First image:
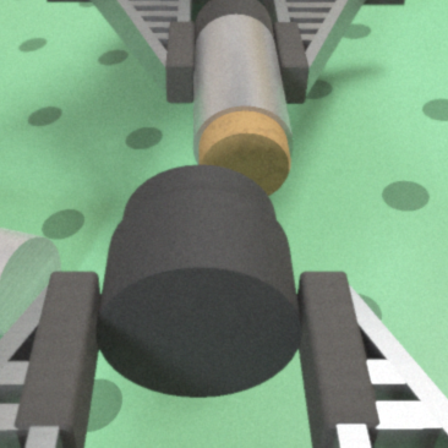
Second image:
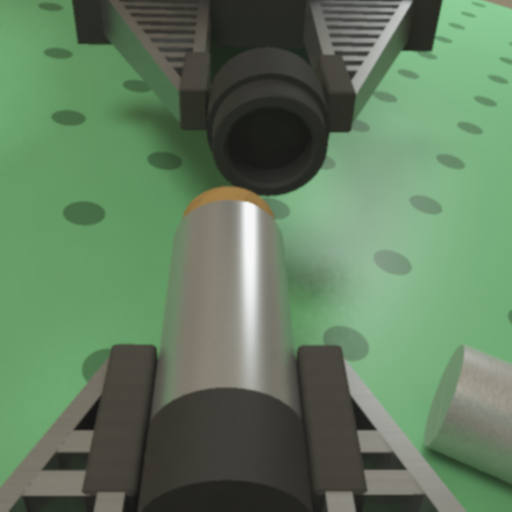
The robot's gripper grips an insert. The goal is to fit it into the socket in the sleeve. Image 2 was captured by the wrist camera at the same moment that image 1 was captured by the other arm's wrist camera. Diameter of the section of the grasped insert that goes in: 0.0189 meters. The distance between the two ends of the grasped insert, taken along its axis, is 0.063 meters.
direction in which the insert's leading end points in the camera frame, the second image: [-0.02, -0.60, 0.80]
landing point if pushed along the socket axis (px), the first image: [251, 245]
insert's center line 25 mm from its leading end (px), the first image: [239, 103]
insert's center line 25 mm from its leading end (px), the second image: [227, 310]
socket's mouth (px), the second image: [270, 148]
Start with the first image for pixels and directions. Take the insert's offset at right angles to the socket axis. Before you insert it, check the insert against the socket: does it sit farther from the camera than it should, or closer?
Farther
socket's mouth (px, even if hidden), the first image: [199, 223]
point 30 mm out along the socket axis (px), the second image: [277, 227]
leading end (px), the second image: [228, 223]
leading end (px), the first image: [245, 169]
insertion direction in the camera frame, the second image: [-0.02, -0.60, 0.80]
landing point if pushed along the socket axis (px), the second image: [229, 168]
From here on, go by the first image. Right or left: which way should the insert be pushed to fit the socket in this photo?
It should be pushed to the left.
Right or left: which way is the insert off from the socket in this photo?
It's off to the right.
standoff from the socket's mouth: 21.8 mm
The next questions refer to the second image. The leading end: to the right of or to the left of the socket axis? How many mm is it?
9.5 mm left
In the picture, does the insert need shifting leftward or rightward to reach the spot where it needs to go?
It needs shifting rightward.
